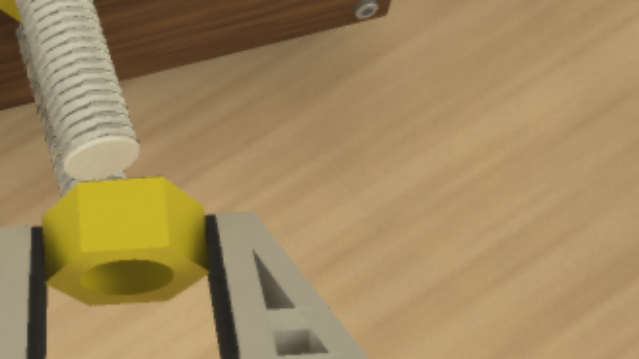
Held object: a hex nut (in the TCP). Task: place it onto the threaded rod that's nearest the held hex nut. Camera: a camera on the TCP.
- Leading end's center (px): (122, 209)
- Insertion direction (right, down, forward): [-0.26, -0.87, 0.43]
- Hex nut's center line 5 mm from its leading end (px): (125, 249)
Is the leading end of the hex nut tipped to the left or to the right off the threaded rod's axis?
Right
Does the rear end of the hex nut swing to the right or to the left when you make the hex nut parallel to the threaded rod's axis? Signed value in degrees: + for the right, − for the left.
12
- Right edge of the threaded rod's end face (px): (140, 149)
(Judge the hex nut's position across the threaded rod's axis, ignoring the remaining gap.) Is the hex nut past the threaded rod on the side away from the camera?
No
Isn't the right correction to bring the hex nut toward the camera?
No
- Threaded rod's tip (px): (102, 160)
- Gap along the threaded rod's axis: 9 mm
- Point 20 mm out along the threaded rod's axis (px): (147, 309)
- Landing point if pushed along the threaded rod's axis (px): (101, 140)
